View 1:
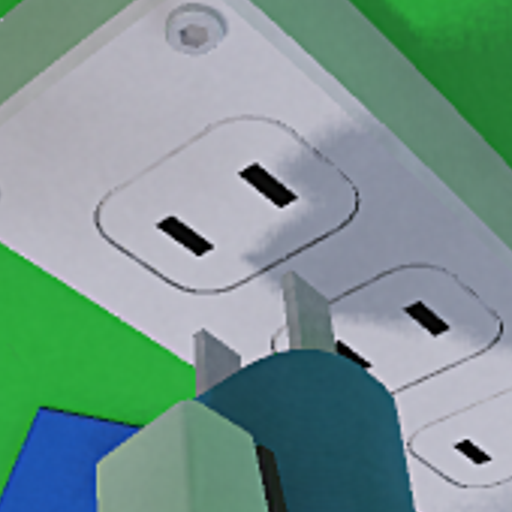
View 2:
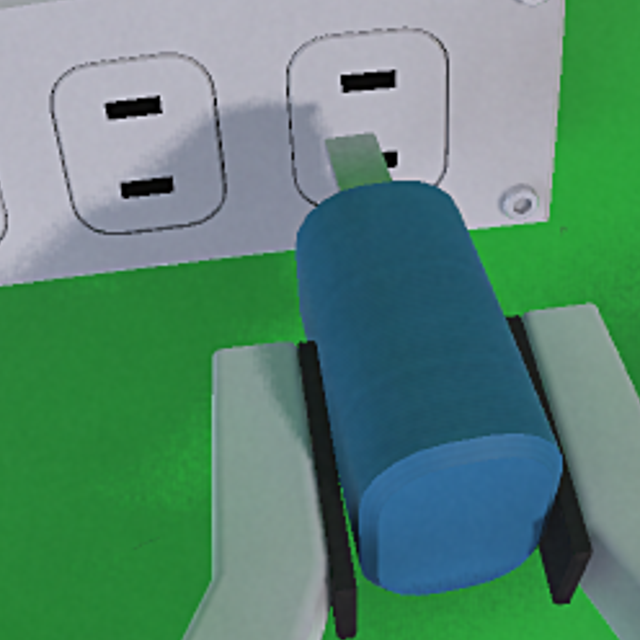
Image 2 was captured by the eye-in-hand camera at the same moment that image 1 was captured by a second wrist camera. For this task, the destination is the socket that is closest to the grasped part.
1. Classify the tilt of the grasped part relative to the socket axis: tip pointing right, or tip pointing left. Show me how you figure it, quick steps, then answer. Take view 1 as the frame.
Tip at (259, 315)
10 mm back along its center line: (266, 382)
If it were straight, that would be at (261, 389)
The difference has a component of 5.1 px right
At about 9.52 px/mm, that's 5.1 / 9.52 = 0.5 mm
Its back end leans asin(0.5 / 10) = 3° that way, so its tip points left
=> Left
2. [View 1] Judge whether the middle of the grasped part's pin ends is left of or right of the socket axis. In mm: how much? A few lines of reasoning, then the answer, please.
Tip at (259, 315), socket at (225, 211)
Gap along the axis ≈ 12.8 mm
Pushed straight in, it lands at (257, 229)
Its miss has a component of 31.7 px right
Scale that way ≈ 8.65 px/mm
Offset = 31.7 / 8.65 = 3.7 mm
=> Right, 3.7 mm
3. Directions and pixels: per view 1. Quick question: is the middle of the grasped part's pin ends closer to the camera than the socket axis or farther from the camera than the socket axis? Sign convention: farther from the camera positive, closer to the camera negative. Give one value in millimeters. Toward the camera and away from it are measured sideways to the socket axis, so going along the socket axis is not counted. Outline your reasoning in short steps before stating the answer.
View 1: tip at (259, 315), socket at (225, 211)
View 2: tip at (349, 178), socket at (370, 122)
Let g be the gap along the axis, d the offset away from view 1's camera, and s the offset to the right in view 1
s ≈ 3.7 mm
In view 1 it looks 11.4 mm out along the axis: 0.73 g + 0.69 d - 0.01 s = 11.4
In view 2 it looks 6.0 mm out along the axis: 0.5 g - 0.71 d + 0.49 s = 6.0
Solving: g = 12.8 mm, d = 3.1 mm
=> 3.1
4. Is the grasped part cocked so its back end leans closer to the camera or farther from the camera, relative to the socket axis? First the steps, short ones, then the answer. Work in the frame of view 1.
Tip at (259, 315)
10 mm back along its center line: (266, 382)
If it were straight, that would be at (261, 389)
The difference has a component of 6.1 px closer to the camera
At about 5.49 px/mm, that's 6.1 / 5.49 = 1.1 mm
Its back end leans asin(1.1 / 10) = 6° that way, so its tip points farther from the camera
=> Closer
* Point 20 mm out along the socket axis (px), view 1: (226, 350)
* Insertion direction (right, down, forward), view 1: [0.02, -0.85, 0.52]
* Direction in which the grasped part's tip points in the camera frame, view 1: [-0.03, -0.79, 0.62]
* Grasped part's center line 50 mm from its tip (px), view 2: (453, 502)
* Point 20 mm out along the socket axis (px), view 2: (397, 200)
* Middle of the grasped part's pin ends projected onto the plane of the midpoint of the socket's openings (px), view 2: (336, 130)
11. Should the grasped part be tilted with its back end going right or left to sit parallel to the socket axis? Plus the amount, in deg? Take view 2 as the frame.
Left, 1°
